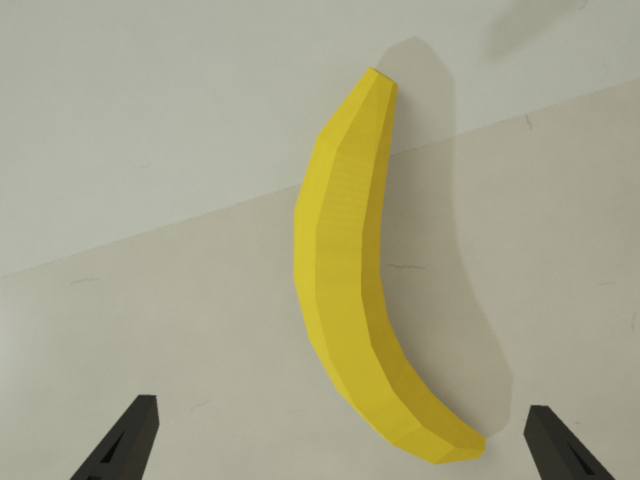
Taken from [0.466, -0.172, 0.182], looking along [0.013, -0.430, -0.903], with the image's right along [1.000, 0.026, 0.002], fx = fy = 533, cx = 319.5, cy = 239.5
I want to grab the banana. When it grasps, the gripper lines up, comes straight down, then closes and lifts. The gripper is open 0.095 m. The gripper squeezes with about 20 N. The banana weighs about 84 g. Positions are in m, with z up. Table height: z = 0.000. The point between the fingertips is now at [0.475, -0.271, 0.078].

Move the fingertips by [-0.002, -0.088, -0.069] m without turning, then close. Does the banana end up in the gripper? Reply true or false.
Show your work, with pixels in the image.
Open fingertips: [216, 449] and [429, 454]
Their height above the table: 0.008 m
Way in: a finger hits the banana at [444, 460].
Answer: false
